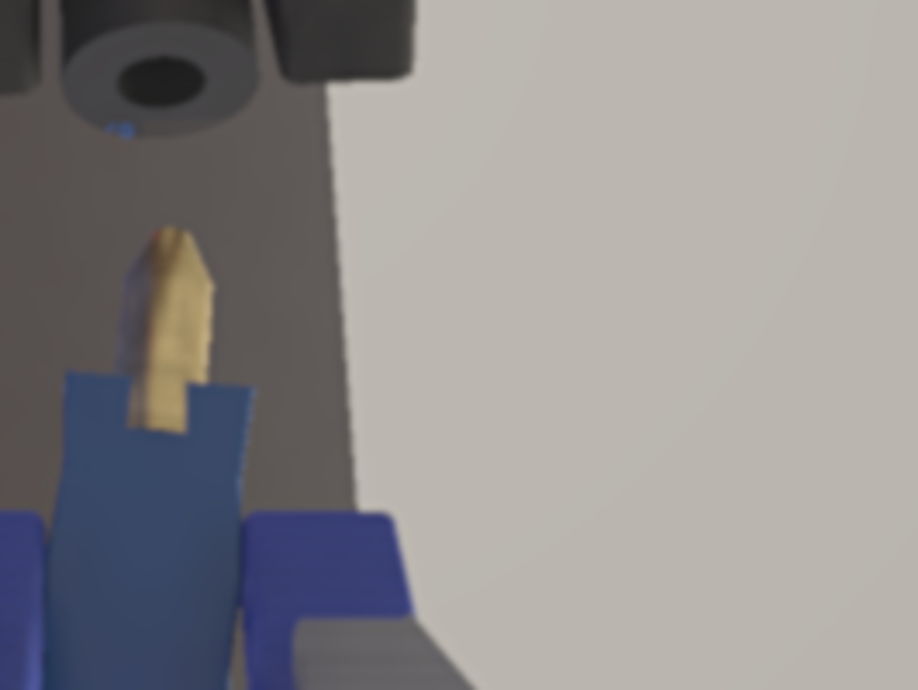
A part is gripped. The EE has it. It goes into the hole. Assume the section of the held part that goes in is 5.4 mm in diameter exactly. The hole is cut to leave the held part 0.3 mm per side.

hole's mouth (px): [161, 82]
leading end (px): [171, 234]
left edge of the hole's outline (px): [115, 85]
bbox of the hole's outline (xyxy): [115, 55, 206, 108]
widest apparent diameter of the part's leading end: 35 px
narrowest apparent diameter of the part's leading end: 12 px
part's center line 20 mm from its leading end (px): [144, 565]
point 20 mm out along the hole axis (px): [179, 355]
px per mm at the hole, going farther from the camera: 8.7
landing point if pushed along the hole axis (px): [161, 79]
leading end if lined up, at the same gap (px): [171, 237]
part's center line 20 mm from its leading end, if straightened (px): [192, 547]
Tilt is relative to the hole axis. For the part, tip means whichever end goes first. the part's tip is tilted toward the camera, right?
yes
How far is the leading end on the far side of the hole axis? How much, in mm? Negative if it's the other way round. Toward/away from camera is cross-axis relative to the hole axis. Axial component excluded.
0
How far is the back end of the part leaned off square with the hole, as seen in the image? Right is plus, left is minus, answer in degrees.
-8°
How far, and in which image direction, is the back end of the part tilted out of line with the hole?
8° to the left
